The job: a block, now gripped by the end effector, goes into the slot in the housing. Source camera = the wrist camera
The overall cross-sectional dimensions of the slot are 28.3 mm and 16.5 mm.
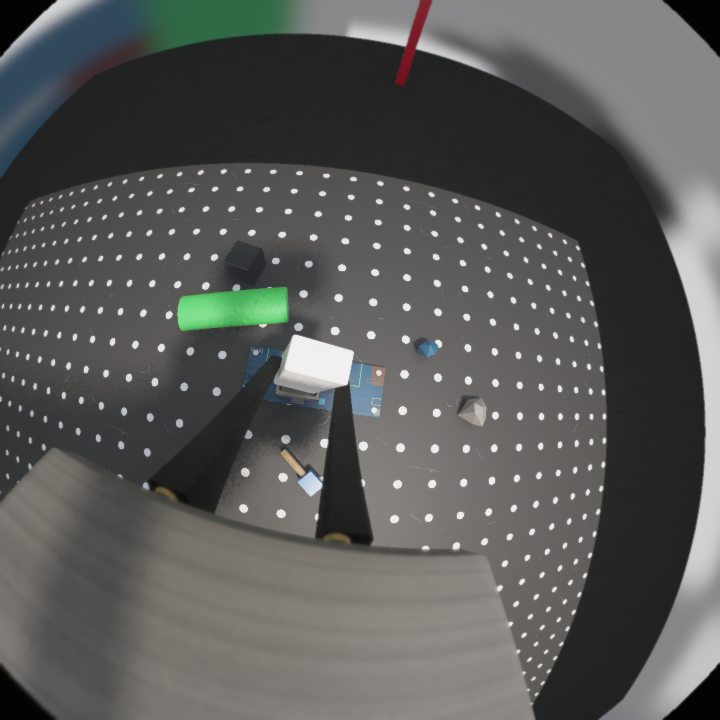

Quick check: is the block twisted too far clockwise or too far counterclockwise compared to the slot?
clockwise

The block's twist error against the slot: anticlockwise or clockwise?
The twist error is clockwise.

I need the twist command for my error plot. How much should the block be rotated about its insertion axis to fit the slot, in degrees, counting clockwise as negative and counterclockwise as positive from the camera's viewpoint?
3.1°

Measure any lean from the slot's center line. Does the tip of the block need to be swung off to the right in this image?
Yes.

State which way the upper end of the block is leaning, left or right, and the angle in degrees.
Right, 11.9 degrees

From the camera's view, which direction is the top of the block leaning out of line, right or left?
Right

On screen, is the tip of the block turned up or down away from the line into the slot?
up
